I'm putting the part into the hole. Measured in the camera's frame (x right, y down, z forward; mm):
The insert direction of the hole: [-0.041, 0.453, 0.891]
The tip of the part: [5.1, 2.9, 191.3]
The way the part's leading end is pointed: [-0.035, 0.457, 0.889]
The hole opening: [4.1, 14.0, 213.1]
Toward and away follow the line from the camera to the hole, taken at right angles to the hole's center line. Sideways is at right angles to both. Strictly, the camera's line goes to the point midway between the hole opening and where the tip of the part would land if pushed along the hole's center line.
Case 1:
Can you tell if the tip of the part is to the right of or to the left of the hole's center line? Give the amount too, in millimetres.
0.0 mm

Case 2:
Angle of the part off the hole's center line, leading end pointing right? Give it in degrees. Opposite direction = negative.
0

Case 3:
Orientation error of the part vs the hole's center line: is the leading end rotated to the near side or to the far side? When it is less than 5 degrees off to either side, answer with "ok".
ok
